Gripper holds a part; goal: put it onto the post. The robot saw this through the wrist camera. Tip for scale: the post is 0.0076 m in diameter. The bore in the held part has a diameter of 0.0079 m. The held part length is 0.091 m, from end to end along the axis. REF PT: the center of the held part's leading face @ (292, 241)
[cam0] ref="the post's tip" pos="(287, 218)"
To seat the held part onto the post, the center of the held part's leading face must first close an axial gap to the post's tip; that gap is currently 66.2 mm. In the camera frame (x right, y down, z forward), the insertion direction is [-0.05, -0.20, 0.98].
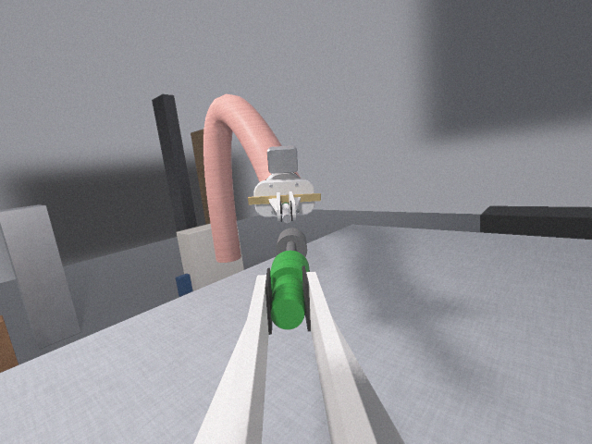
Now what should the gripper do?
Tilt the part's tail end 3° right, pivoting on its leading end. Move the part 1.6 mm left and 2.2 mm up in the image. Then guide it straight on.

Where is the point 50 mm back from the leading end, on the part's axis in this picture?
(290, 270)

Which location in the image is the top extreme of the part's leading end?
(292, 227)

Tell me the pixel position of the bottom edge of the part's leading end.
(292, 255)

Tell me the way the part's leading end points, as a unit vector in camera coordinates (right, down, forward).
[0.00, -0.21, 0.98]

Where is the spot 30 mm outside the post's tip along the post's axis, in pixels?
(288, 226)

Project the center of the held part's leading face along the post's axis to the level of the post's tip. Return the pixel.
(289, 221)

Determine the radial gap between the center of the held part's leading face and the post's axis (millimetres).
2.8 mm
